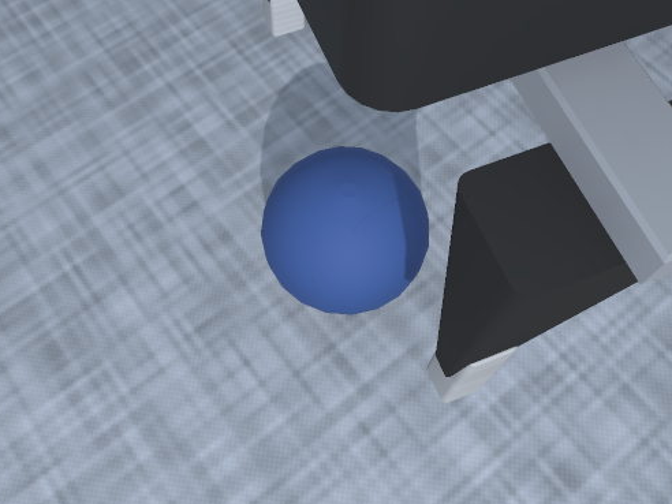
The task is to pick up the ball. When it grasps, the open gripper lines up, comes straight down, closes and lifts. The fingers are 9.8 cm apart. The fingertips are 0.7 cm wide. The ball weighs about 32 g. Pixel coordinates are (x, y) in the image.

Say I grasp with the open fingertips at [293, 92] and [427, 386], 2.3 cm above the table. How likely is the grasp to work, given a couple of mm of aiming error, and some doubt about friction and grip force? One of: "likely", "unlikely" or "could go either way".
likely
